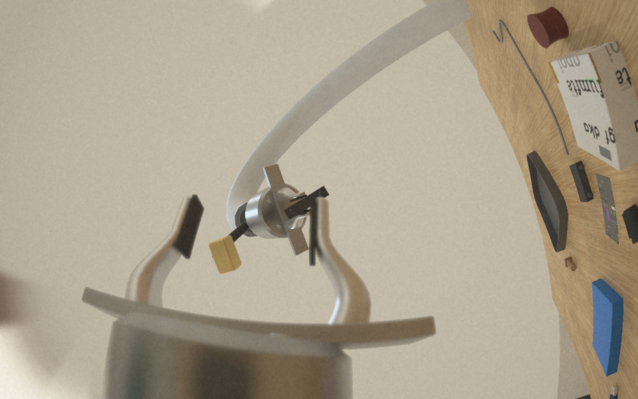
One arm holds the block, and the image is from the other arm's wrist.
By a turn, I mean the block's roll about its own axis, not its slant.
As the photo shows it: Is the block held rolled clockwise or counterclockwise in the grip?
Counterclockwise
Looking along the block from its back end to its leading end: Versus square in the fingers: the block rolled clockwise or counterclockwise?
Clockwise
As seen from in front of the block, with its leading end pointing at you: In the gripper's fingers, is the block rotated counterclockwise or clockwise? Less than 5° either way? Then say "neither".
Counterclockwise
